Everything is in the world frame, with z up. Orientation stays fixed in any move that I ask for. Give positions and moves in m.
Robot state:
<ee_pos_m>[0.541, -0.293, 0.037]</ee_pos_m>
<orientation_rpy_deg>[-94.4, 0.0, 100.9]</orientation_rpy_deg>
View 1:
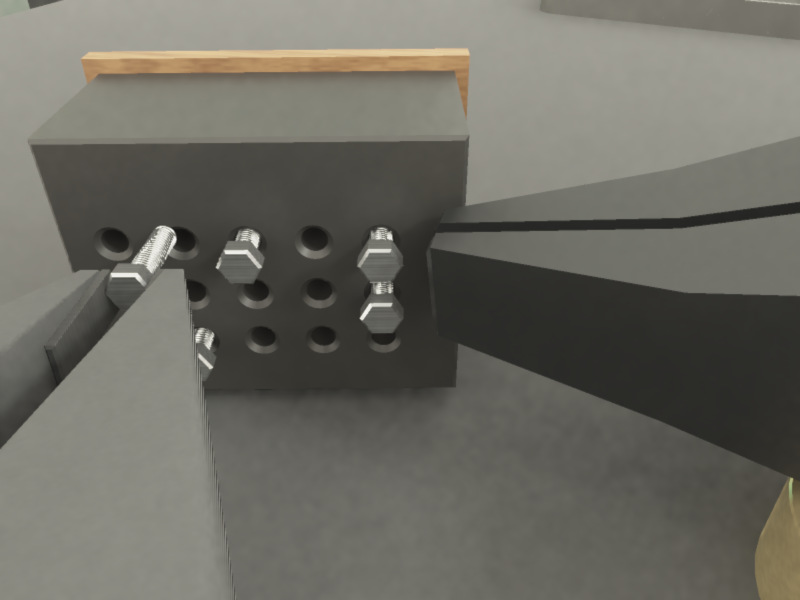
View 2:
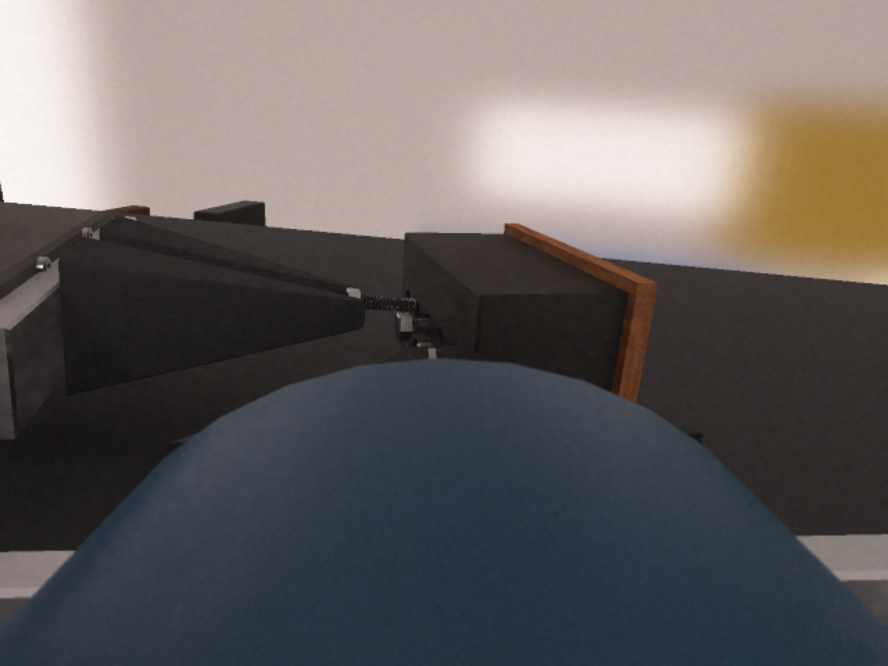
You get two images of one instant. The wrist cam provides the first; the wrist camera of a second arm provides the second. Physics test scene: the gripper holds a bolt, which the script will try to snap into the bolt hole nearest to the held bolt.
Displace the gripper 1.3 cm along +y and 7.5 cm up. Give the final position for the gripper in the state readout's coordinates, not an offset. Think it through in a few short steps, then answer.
Now at [0.541, -0.293, 0.037]
Move by [0.000, 0.013, 0.075]
x: 0.541 + 0.000 = 0.541
y: -0.293 + 0.013 = -0.280
z: 0.037 + 0.075 = 0.112
Answer: [0.541, -0.280, 0.112]
